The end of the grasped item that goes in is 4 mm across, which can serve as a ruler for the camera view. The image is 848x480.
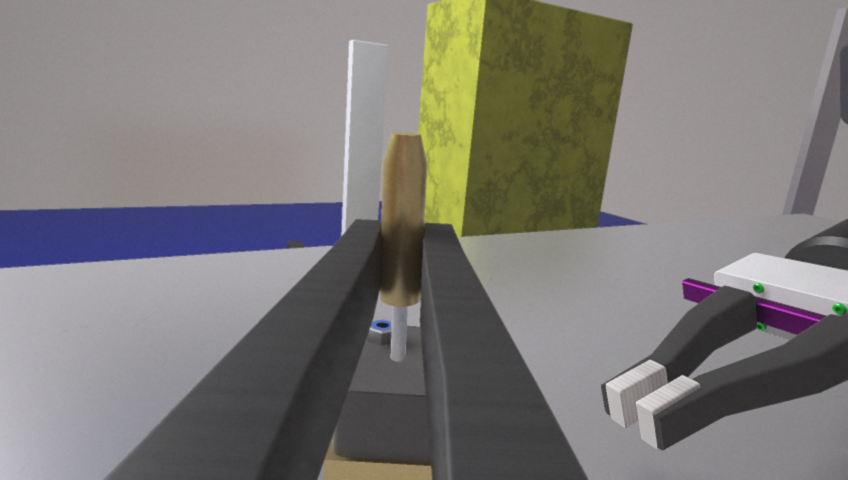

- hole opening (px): [382, 325]
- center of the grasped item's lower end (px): [398, 359]
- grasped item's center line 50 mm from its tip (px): [404, 174]
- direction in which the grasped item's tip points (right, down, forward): [-0.05, 0.95, 0.31]
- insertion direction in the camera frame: [-0.08, 0.96, 0.26]
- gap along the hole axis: 2.9 mm
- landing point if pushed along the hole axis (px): [397, 369]
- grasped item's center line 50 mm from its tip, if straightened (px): [412, 172]
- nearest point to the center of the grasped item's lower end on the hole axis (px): [383, 316]
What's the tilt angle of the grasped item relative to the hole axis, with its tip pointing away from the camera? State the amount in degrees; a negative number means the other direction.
3
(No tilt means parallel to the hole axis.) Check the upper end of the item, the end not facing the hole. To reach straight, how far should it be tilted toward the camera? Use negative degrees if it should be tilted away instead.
-3°
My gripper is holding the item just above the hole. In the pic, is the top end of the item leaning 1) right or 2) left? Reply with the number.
2
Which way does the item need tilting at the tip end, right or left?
Left
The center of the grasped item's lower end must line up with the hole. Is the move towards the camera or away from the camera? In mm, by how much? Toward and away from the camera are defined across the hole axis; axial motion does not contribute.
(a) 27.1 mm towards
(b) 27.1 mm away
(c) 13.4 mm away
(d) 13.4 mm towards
b
